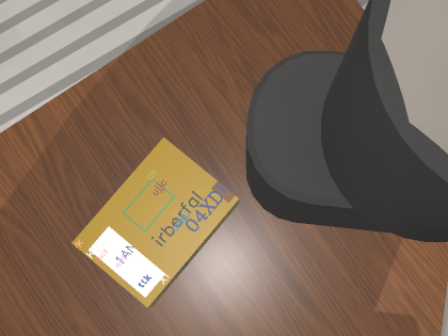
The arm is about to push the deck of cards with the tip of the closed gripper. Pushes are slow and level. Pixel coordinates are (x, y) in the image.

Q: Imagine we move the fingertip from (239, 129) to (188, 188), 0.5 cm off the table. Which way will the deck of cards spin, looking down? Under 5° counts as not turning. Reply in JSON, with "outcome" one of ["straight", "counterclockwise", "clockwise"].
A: {"outcome": "straight"}
